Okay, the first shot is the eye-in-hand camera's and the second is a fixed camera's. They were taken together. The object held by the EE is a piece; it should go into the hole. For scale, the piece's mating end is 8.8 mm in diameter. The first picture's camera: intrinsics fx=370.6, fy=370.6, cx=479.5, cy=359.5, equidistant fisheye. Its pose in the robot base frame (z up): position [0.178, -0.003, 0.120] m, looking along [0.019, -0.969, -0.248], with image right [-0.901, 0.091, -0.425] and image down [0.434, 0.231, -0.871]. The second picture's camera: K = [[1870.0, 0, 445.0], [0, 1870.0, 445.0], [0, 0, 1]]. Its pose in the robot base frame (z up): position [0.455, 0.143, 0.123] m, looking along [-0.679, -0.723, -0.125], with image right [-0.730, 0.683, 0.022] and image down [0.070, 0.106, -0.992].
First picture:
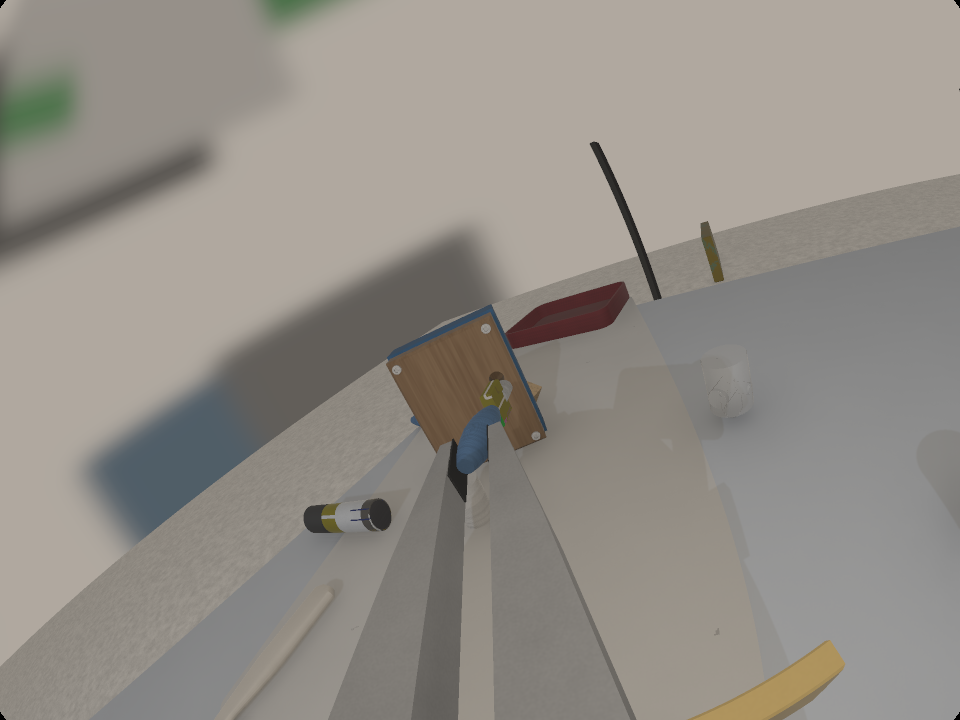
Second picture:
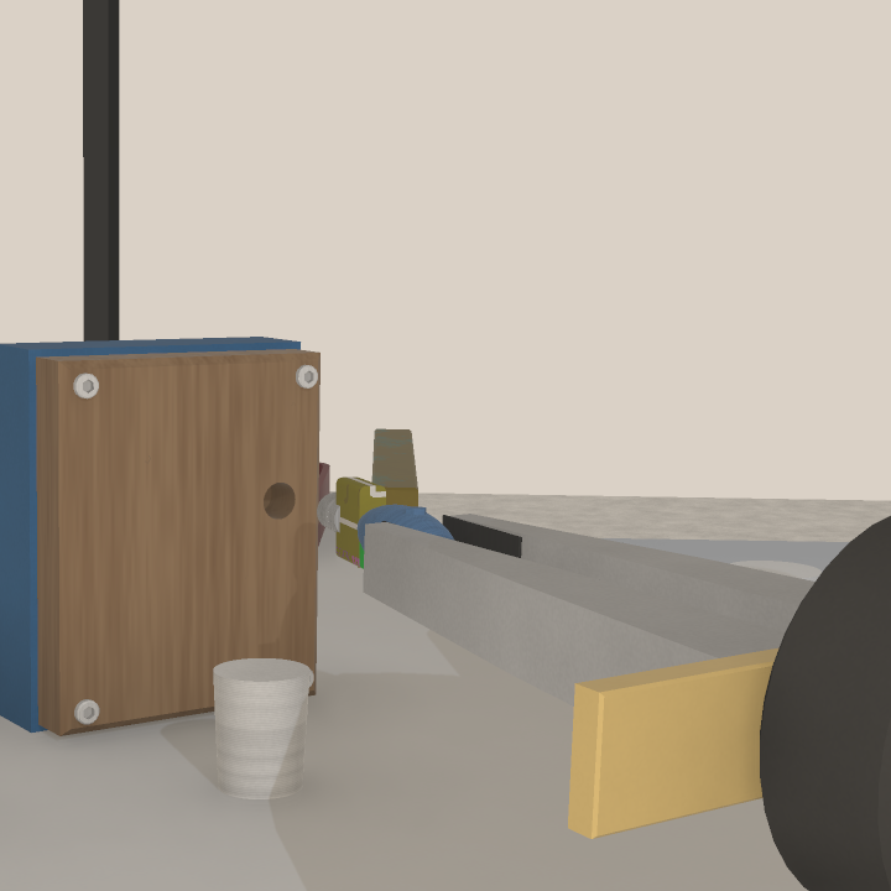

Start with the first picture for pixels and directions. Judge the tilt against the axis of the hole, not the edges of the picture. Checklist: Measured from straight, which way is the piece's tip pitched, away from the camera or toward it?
The tip is pitched 3° toward the camera.
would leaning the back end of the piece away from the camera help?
no
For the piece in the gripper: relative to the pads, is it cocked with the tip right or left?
Right
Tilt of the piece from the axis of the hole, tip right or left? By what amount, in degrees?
Right, 15 degrees
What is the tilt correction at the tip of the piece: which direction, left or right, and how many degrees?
Left, 15°
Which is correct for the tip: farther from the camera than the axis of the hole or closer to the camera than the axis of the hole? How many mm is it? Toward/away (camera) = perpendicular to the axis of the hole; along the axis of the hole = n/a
Closer, 1.1 mm
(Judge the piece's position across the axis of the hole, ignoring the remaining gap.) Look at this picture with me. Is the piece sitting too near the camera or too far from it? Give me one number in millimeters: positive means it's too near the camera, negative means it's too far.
+1.1 mm
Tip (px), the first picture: (504, 386)
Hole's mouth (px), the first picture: (496, 378)
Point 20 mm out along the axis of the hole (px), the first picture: (497, 391)
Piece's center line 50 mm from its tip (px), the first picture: (480, 436)
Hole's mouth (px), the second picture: (279, 500)
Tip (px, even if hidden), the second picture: (334, 510)
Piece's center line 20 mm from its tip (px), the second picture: (361, 522)
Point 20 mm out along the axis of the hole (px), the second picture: (324, 512)
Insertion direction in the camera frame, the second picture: [-0.59, -0.11, 0.80]
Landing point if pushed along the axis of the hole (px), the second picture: (293, 500)
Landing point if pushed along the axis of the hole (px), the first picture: (503, 376)
